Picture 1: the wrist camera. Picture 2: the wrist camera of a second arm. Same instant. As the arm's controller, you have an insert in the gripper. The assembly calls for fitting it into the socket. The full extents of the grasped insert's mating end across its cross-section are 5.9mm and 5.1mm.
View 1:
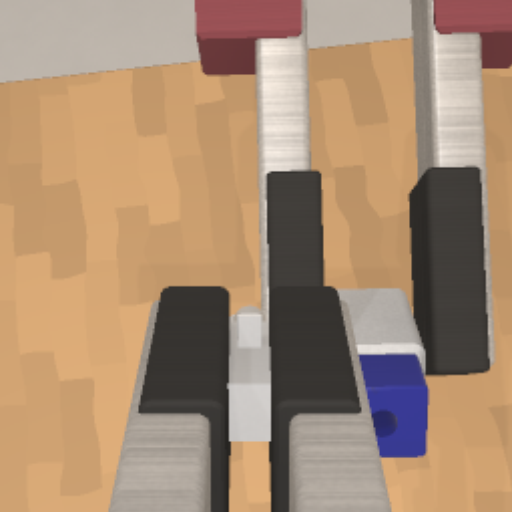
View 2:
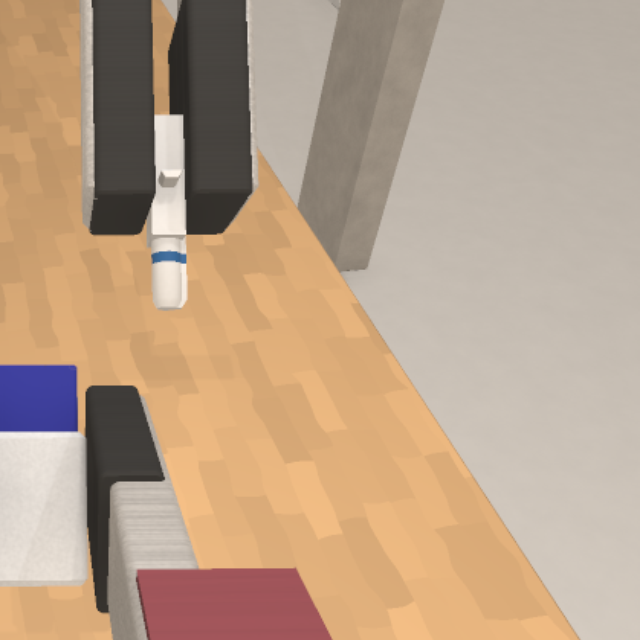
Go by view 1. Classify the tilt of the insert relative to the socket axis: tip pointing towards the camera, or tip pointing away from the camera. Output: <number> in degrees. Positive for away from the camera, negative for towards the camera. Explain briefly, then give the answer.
Tip at (249, 316)
30 mm back along its center line: (249, 401)
If it were straight, that would be at (250, 406)
The difference has a component of 4.5 px towards the camera
At about 6.45 px/mm, that's 4.5 / 6.45 = 0.7 mm
Its tail end leans asin(0.7 / 30) = 1° that way, so its tip points away from the camera
=> 1

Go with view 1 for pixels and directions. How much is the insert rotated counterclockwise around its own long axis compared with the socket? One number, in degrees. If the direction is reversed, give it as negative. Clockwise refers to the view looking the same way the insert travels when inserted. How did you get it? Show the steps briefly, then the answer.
Across its tip, its midline runs from (236, 316) to (262, 316)
Matched to the socket, that would run from (236, 317) to (262, 316)
So it's rolled about 1° clockwise
=> -1

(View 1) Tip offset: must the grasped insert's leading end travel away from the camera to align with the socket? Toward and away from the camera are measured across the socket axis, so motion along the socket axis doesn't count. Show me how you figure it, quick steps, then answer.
View 1: tip at (249, 316), socket at (382, 423)
View 2: tip at (167, 308), socket at (36, 369)
Let g be the gap along the axis, d the offset away from view 1's camera, and s the offset to the right in view 1
s ≈ -19.9 mm
In view 1 it looks -21.1 mm out along the axis: 0.5 g + 0.86 d + 0.08 s = -21.1
In view 2 it looks 10.5 mm out along the axis: 0.99 g - 0.14 d + 0.02 s = 10.5
Solving: g = 7.2 mm, d = -26.9 mm
=> yes

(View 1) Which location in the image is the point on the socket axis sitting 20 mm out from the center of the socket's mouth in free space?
(396, 486)

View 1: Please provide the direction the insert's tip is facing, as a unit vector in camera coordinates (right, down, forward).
[0.01, -0.35, 0.94]

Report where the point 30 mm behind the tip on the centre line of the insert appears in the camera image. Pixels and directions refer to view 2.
(163, 142)

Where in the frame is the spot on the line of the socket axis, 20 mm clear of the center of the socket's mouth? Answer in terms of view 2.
(35, 272)

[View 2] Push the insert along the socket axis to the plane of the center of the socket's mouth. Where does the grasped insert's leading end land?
(168, 349)

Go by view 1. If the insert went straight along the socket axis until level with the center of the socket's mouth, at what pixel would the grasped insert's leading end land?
(249, 299)
